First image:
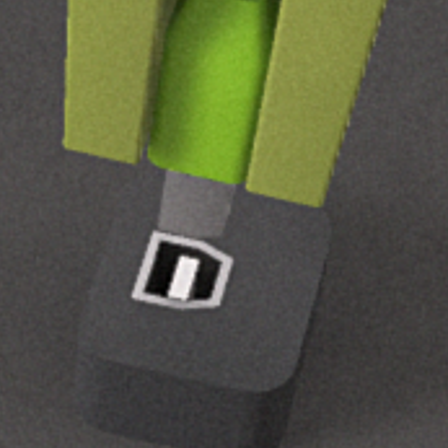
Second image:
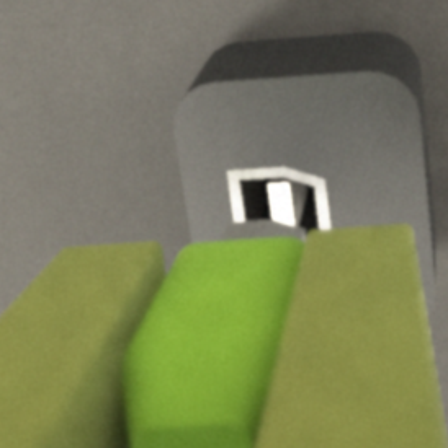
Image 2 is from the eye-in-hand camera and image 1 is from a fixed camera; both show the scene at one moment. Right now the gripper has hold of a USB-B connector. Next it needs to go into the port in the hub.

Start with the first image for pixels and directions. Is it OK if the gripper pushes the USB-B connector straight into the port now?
Not yet. Swing the USB-B connector's tail end 2.3° left and 4.9° to the near side, pivoting on its tip. Move the USB-B connector 0.6 mm left. Then push it straight in.
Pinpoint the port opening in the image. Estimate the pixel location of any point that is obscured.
(184, 273)
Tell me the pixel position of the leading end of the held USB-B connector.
(195, 214)
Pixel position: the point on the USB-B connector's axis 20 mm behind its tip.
(218, 82)
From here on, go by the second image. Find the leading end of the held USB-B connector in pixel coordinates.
(270, 257)
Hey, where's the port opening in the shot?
(280, 214)
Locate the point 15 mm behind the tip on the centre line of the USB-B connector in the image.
(246, 333)
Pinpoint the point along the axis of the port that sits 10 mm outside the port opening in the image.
(266, 262)
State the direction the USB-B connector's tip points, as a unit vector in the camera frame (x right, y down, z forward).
[0.05, -0.18, 0.98]
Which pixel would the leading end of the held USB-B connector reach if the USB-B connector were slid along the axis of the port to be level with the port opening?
(284, 209)
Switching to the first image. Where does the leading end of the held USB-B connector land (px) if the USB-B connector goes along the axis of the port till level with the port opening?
(189, 271)
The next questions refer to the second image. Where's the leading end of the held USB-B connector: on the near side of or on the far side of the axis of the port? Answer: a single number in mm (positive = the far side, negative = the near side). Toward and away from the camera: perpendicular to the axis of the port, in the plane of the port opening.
-0.6
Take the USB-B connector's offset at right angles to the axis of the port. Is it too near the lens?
Yes
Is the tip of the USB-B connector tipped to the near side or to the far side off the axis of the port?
Far side
